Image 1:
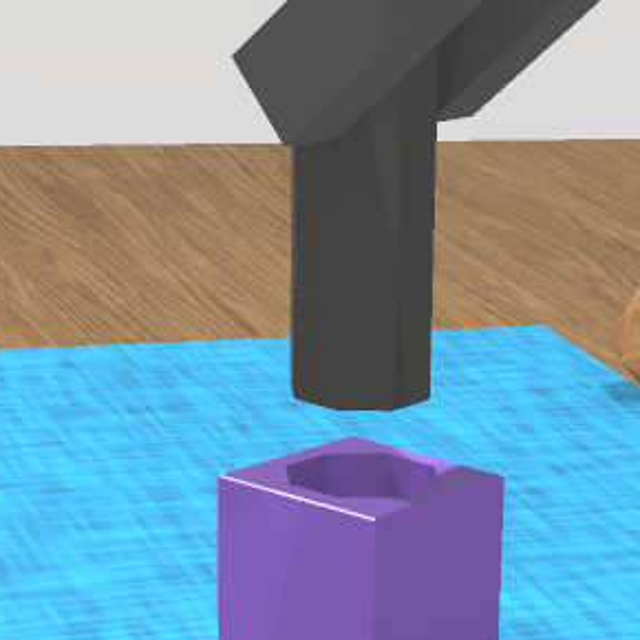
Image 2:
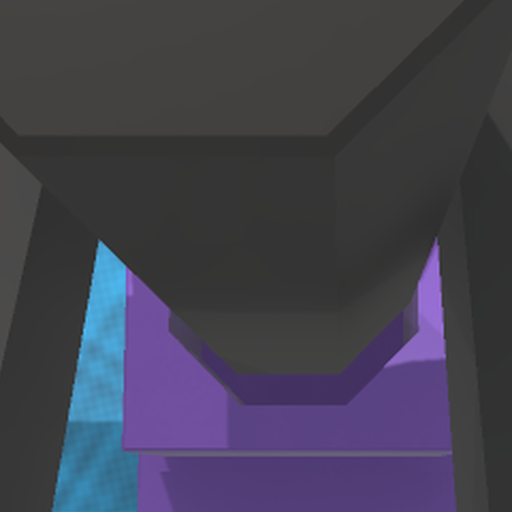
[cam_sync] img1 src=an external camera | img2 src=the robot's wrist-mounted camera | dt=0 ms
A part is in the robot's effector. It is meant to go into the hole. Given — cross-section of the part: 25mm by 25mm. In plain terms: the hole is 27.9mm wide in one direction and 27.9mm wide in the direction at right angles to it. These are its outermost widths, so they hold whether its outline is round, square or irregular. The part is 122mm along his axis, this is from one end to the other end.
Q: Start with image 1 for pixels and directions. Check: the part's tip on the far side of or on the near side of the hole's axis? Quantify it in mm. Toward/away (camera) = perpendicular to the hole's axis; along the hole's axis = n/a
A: Far side, 0.6 mm
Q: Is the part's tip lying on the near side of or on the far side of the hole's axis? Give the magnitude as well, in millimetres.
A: Far side, 0.6 mm
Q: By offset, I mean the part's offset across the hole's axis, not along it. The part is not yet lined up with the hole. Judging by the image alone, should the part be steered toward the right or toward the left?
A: Toward the right
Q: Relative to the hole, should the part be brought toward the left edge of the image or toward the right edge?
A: It should be brought toward the right edge.
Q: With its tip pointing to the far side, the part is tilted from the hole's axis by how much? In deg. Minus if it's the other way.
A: 0.1
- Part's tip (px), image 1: (359, 393)
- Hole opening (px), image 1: (362, 475)
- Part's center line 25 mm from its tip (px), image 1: (361, 261)
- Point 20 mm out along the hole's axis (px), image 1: (364, 372)
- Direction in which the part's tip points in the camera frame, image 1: [-0.07, 0.93, 0.35]
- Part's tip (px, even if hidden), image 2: (289, 253)
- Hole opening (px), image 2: (294, 280)
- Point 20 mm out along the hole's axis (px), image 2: (289, 257)
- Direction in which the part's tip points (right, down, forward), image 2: [0.00, 0.20, 0.98]
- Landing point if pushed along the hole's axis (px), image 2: (293, 270)
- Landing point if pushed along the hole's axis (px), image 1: (358, 474)
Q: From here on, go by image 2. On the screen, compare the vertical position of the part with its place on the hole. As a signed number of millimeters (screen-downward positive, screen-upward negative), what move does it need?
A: +1.0 mm
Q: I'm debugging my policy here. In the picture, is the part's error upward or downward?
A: Upward
